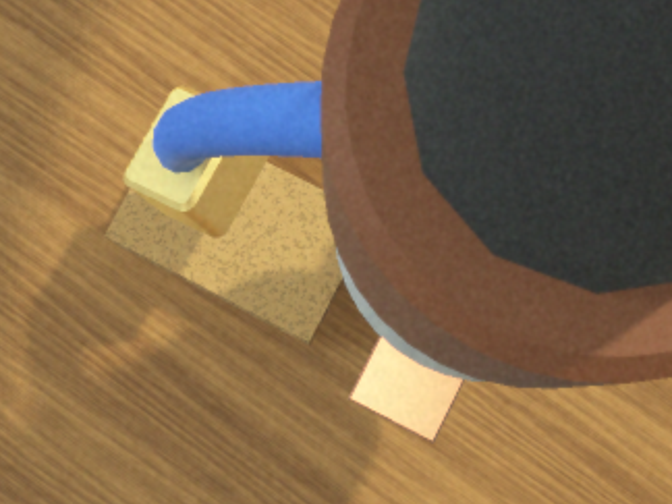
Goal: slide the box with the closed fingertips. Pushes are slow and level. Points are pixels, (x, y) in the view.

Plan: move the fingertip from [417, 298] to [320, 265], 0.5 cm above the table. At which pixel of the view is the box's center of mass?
[242, 231]

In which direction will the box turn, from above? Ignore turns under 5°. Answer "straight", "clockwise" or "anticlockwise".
straight
